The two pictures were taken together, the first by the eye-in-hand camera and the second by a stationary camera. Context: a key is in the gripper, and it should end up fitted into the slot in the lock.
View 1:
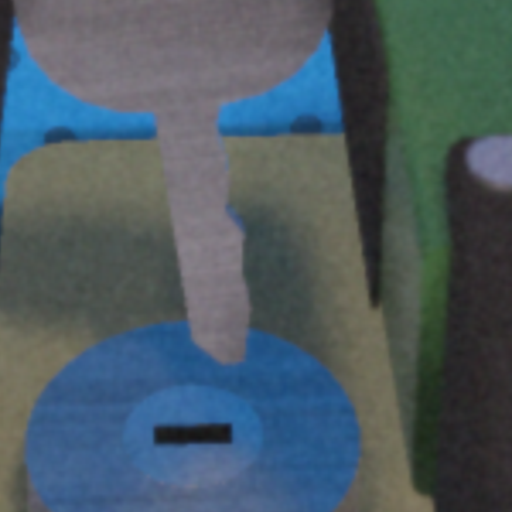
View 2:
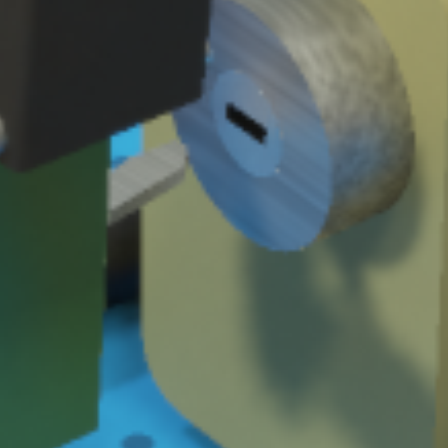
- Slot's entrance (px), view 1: (192, 434)
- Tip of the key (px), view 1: (232, 355)
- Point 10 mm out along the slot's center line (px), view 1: (192, 347)
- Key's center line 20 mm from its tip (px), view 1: (203, 170)
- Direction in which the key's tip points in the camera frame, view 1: [0.13, 0.92, 0.38]
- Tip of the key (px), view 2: (181, 150)
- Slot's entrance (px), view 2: (246, 123)
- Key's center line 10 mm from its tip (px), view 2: (116, 189)
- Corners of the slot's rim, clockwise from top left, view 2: (227, 100), (266, 128), (266, 147), (227, 119)
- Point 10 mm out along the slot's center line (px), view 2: (174, 154)
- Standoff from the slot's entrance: 6 mm
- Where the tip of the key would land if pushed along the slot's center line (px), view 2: (225, 132)
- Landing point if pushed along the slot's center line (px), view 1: (232, 408)
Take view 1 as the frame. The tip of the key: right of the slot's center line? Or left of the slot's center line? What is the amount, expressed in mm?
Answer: 4 mm right
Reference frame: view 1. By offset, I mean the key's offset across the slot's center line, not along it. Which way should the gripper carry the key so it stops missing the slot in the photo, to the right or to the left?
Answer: It should carry it to the left.
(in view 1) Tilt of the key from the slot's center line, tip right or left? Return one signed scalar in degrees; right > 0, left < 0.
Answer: 7
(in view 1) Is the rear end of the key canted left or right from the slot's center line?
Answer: Left
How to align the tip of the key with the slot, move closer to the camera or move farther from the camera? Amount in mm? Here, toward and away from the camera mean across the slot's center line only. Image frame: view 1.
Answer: 3 mm closer
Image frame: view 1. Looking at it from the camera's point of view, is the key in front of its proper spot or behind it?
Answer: behind
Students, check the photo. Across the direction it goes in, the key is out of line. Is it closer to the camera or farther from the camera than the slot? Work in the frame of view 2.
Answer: Farther
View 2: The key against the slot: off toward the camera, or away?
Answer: away
